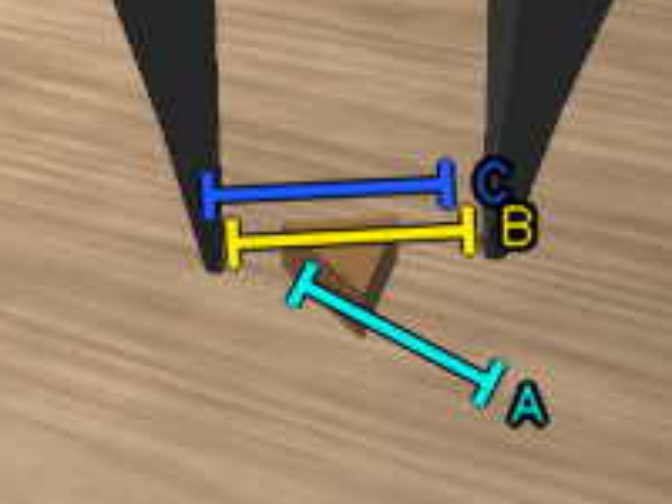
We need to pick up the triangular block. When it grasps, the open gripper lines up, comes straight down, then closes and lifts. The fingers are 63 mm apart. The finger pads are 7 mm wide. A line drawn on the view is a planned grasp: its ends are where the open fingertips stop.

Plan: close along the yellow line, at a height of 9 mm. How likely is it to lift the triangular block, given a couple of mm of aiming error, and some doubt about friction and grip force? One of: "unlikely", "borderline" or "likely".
likely
